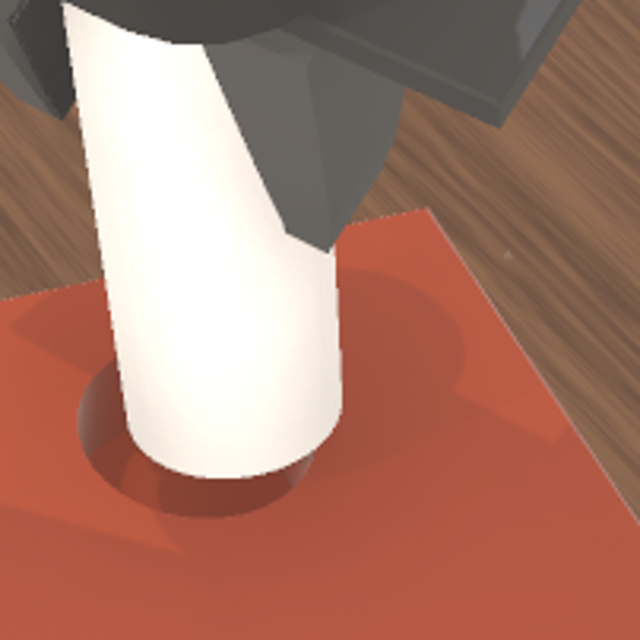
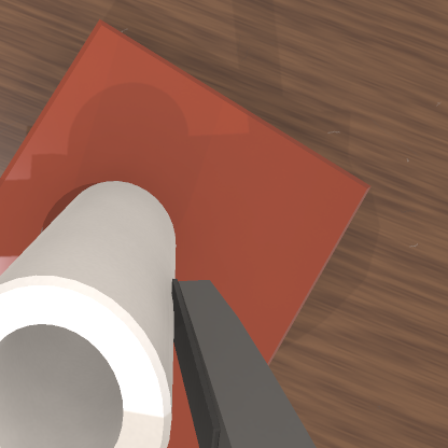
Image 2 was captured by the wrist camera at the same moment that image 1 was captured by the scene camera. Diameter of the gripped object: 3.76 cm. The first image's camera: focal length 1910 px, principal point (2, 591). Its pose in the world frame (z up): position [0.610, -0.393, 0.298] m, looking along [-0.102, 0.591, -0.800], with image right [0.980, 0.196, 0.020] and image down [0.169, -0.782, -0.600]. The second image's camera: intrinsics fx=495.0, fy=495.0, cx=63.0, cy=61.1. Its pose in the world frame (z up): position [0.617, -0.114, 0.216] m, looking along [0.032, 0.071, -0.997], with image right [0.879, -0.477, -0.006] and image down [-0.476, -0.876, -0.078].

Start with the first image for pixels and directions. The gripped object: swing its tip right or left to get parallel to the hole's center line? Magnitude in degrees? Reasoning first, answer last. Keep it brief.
Tip at (233, 405)
50 mm back along its center line: (208, 163)
If it were straight, that would be at (271, 185)
The difference has a component of 65.9 px left
At about 6.46 px/mm, that's 65.9 / 6.46 = 10.2 mm
Its rear end leans asin(10.2 / 50) = 12° that way, so its tip points right
So: Left, 12°
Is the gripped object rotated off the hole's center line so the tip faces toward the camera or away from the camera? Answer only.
Toward
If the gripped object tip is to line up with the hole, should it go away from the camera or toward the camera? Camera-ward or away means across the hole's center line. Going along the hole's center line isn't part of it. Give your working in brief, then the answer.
The first image: tip at (233, 405), hole at (197, 425)
The second image: tip at (116, 239), hole at (102, 246)
Let g be the gap along the axis, d the offset away from the first image's camera, and s the offset to the right in the first image
s ≈ 5.8 mm
In the first image it looks 4.3 mm out along the axis: 0.67 g + 0.74 d - 0.01 s = 4.3
In the second image it looks -1.1 mm out along the axis: 0.28 g - 0.92 d - 0.25 s = -1.1
Solving: g = 5.2 mm, d = 1.2 mm
So: Toward
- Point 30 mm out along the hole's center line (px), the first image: (215, 303)
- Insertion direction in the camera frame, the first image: [-0.02, 0.60, 0.80]
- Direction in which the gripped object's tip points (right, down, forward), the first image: [0.16, 0.69, 0.71]
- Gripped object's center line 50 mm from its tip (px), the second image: (90, 303)
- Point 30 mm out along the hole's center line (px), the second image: (110, 278)
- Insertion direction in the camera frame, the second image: [0.01, 0.08, 1.00]
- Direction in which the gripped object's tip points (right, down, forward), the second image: [0.23, 0.06, 0.97]
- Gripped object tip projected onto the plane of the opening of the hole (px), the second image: (115, 234)
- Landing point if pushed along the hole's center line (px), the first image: (230, 425)
